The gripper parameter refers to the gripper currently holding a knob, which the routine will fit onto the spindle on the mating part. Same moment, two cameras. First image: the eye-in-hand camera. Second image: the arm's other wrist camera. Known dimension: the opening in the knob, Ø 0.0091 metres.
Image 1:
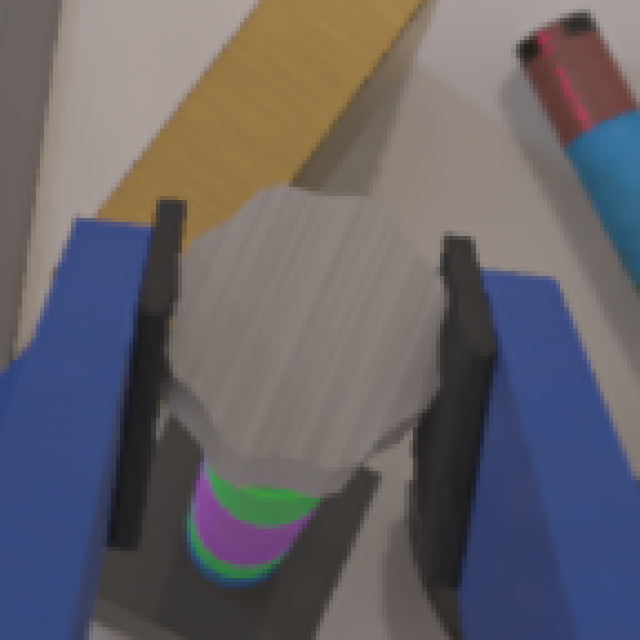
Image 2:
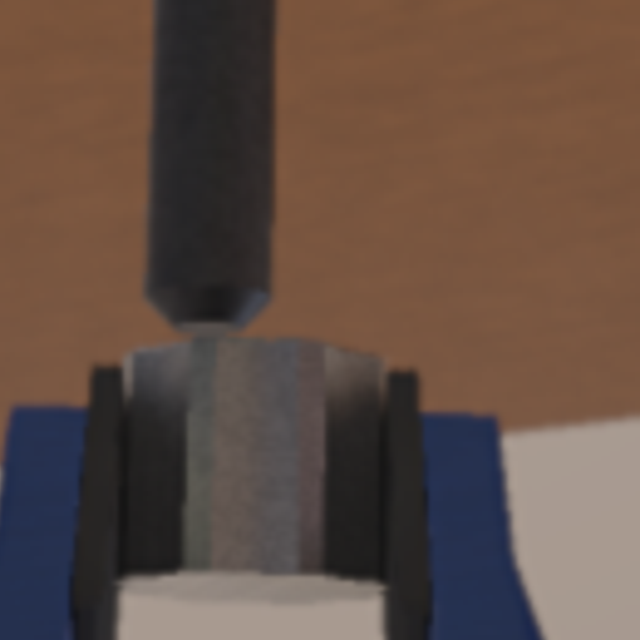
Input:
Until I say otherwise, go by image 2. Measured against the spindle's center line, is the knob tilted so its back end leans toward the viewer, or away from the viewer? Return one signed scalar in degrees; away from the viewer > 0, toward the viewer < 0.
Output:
0
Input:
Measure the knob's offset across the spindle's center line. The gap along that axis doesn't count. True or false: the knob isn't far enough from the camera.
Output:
True
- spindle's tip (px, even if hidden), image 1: (345, 288)
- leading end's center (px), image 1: (292, 364)
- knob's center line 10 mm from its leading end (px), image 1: (303, 335)
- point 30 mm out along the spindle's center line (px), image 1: (394, 176)
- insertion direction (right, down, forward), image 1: [-0.10, 0.42, 0.90]
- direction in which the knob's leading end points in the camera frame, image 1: [-0.10, 0.42, 0.90]
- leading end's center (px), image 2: (254, 363)
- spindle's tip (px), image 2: (207, 329)
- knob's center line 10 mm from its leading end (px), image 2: (252, 526)
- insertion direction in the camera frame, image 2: [0.02, -0.91, 0.41]
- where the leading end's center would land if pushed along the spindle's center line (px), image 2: (255, 310)
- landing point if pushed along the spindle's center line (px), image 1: (288, 373)
